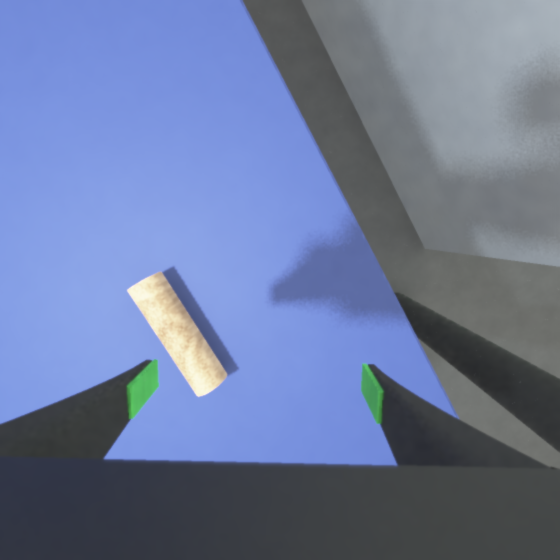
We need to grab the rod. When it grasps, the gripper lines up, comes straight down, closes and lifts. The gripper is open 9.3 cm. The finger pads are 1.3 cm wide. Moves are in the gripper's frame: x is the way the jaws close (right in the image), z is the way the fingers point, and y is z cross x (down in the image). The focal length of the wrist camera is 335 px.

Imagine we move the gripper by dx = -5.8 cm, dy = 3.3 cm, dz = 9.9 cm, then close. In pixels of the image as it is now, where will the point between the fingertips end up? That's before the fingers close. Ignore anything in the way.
(193, 358)

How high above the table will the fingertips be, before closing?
1.0 cm

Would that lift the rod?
Yes.
